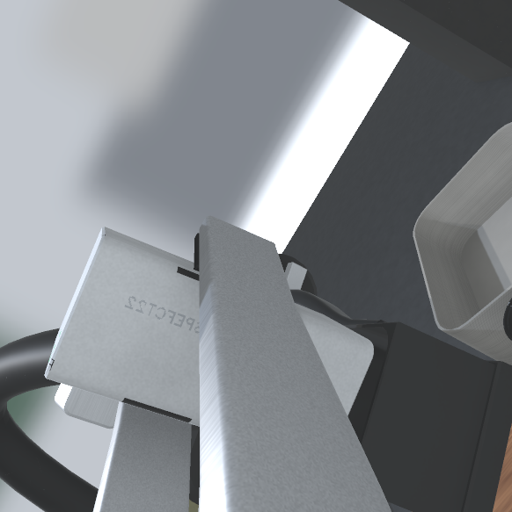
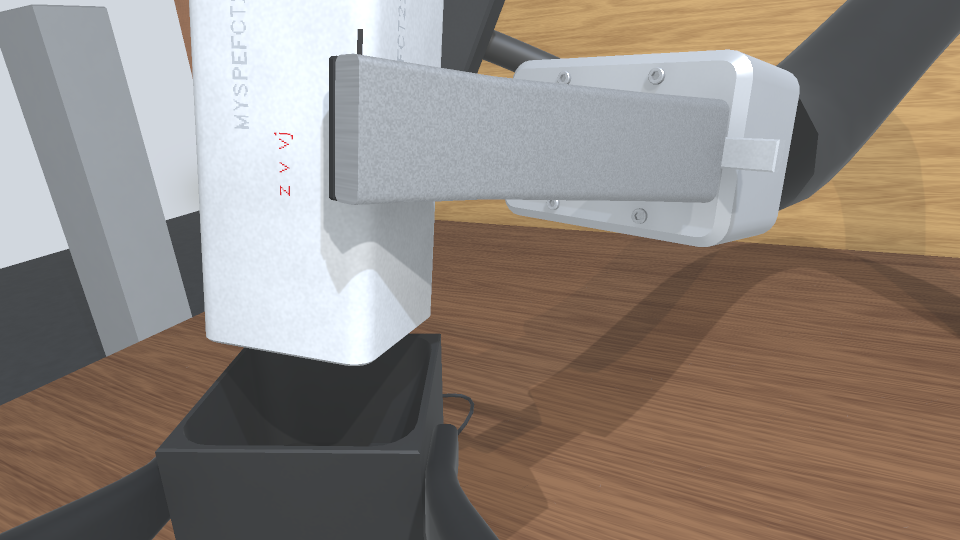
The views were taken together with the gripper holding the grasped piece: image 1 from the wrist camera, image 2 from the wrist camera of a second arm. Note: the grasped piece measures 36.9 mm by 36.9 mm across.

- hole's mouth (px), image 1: x=336, y=391
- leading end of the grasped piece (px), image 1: x=322, y=382
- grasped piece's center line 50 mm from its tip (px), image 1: x=171, y=327
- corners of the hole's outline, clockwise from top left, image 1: x=327, y=328, x=393, y=326, x=348, y=479, x=289, y=444
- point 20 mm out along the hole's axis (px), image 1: x=281, y=367
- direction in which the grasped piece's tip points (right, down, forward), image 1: [0.90, 0.37, 0.23]
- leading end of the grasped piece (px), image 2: x=327, y=326
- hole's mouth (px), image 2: x=322, y=381
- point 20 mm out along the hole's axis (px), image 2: x=313, y=294
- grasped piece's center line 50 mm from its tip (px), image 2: x=327, y=89
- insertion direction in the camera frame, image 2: [0.00, 0.94, 0.34]
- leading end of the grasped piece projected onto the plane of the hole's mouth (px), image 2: x=331, y=362
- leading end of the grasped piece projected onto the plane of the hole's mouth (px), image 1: x=348, y=393

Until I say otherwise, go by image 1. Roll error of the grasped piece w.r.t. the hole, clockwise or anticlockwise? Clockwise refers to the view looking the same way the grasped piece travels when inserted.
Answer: clockwise

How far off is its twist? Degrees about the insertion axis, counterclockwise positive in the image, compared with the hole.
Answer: -15

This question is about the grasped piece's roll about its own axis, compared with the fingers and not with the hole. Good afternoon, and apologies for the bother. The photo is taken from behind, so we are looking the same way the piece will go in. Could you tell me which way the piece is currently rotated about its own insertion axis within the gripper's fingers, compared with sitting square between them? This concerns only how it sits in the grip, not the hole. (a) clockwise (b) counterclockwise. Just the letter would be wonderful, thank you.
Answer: b

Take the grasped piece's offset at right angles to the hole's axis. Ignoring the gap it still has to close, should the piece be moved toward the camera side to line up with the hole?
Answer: No

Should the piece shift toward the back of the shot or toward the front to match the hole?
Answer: Toward the back

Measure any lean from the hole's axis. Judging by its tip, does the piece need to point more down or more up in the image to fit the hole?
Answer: down

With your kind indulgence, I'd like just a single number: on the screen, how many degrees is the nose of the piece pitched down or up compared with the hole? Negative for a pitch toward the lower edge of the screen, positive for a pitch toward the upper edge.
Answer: +3°

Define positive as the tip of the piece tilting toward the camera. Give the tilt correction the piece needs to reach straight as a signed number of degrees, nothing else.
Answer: 7

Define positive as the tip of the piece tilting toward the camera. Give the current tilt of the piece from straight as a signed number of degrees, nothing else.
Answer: -7
